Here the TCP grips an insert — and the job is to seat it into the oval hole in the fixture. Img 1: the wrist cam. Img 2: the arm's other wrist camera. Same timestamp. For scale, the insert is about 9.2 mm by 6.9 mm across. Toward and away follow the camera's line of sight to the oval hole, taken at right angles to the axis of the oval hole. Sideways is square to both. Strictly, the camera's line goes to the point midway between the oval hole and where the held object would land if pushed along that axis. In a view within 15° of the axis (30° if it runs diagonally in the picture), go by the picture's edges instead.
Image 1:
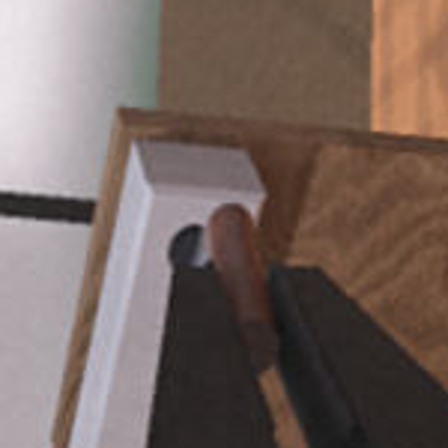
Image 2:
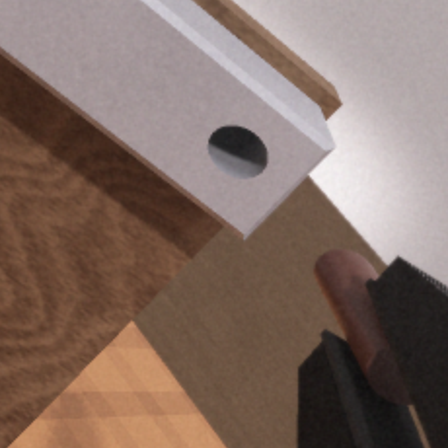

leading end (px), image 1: (229, 230)
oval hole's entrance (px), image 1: (190, 249)
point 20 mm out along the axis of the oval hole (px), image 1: (212, 317)
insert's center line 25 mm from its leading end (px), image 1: (246, 330)
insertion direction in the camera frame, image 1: [0.00, -0.55, 0.84]
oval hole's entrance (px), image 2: (238, 152)
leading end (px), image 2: (345, 275)
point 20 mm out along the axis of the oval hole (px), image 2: (253, 213)
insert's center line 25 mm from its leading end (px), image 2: (393, 359)
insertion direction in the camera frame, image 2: [0.02, -0.52, 0.86]
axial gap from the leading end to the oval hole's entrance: 21 mm
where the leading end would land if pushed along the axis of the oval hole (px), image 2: (321, 207)
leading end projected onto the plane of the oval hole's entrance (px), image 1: (203, 164)
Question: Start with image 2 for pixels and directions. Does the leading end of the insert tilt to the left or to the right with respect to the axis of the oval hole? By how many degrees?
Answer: left, 4°
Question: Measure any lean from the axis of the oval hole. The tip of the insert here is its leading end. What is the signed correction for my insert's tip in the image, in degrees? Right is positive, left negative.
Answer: 4°
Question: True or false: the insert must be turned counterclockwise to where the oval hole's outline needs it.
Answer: False
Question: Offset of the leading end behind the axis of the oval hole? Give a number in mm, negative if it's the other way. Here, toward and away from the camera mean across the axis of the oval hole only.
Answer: 13
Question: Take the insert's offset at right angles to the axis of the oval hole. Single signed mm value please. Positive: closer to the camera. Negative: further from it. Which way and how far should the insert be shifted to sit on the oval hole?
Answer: 13
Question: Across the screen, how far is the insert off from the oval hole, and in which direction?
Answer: 9 mm to the right
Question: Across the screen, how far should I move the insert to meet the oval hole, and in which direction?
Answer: 9 mm to the left
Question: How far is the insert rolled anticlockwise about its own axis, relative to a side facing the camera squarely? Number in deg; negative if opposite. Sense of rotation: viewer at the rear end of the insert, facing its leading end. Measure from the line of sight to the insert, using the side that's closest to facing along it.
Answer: 25
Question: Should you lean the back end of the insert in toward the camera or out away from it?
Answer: away
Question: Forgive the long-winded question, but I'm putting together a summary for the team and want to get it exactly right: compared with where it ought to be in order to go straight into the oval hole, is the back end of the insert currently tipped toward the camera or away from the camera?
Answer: Toward
